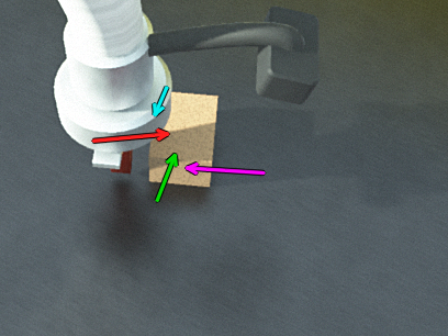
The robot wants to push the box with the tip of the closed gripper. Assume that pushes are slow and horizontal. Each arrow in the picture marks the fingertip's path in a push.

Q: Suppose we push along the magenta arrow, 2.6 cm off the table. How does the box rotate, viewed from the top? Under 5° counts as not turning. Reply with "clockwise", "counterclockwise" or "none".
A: clockwise
